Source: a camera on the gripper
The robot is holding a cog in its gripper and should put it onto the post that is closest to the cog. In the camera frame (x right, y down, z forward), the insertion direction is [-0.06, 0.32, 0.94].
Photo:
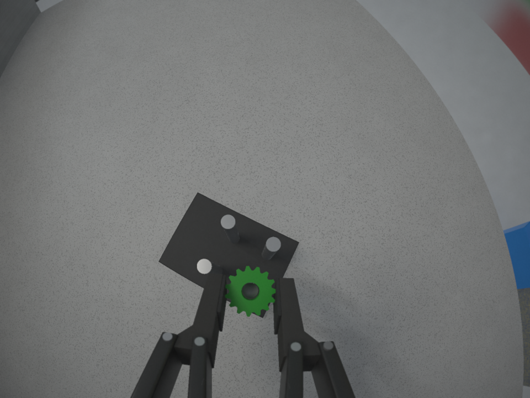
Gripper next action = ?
It's lined up and straight, so push it straight on.
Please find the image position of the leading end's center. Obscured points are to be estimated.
(250, 290)
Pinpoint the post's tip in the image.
(250, 290)
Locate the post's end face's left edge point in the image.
(242, 290)
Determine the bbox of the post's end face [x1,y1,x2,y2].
[242, 282, 258, 297]
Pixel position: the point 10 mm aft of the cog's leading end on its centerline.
(250, 291)
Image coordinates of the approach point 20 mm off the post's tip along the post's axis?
(250, 291)
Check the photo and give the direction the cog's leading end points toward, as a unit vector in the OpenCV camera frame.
[-0.06, 0.32, 0.94]
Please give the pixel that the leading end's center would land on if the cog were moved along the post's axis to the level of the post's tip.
(250, 290)
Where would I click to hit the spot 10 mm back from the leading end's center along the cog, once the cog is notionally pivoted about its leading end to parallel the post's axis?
(250, 291)
